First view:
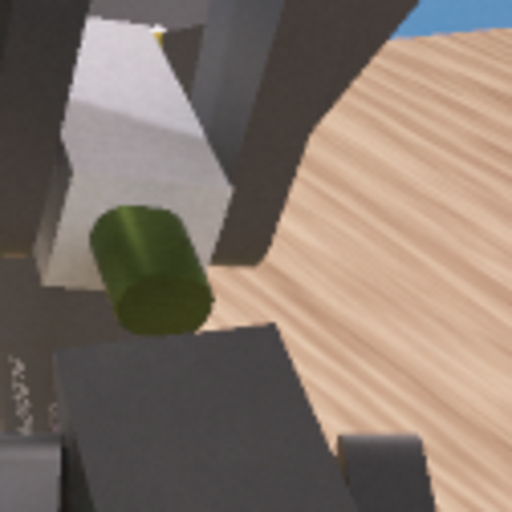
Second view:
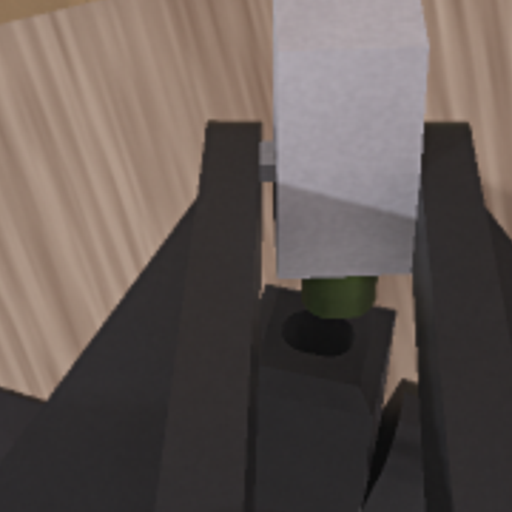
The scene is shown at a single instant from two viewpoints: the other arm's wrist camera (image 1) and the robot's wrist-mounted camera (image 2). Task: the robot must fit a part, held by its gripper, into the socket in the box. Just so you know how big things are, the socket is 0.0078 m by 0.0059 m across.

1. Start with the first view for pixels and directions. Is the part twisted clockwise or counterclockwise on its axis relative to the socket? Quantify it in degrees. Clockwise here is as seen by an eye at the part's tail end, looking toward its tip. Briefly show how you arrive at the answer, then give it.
Across its tip, its midline runs from x=116, y=303 to x=213, y=311
Matched to the socket, that would run from x=114, y=314 to x=215, y=300
So it's rolled about 16° counterclockwise
Answer: Counterclockwise, 16°
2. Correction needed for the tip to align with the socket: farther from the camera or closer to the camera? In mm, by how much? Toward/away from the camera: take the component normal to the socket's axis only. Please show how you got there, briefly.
The first view: tip at x=165, y=307, socket at x=161, y=413
The second view: tip at x=338, y=297, socket at x=318, y=333
Let g be the gap along the axis, d the offset away from the first view's camera, and s the offset to the right in the first view
s ≈ 2.7 mm
In the first view it looks 7.3 mm out along the axis: 0.6 g - 0.8 d + 0.01 s = 7.3
In the second view it looks 3.7 mm out along the axis: 0.64 g + 0.71 d - 0.29 s = 3.7
Solving: g = 9.3 mm, d = -2.1 mm
Answer: Farther, 2.1 mm
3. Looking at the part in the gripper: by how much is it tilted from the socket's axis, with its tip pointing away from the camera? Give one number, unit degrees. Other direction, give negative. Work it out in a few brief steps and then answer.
Tip at x=165, y=307
30 mm back along its center line: x=85, y=105
If it were straight, that would be at x=98, y=121
The difference has a component of 20.4 px closer to the camera
At about 10.56 px/mm, that's 20.4 / 10.56 = 1.9 mm
Its tail end leans asin(1.9 / 30) = 4° that way, so its tip points farther from the camera
Answer: 4
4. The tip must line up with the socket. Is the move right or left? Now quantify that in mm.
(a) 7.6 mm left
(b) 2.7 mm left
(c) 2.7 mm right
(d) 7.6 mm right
b
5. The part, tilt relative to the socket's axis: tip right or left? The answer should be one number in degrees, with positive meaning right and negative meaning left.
1
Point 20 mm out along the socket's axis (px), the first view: x=113, y=266
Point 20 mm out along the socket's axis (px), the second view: x=330, y=198
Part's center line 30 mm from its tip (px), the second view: x=346, y=73
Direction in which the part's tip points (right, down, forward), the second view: [0.00, 0.72, 0.70]
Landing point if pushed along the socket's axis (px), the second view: x=332, y=356
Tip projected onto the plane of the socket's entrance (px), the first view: x=190, y=378
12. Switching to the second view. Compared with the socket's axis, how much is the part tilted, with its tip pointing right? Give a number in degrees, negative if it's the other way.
2
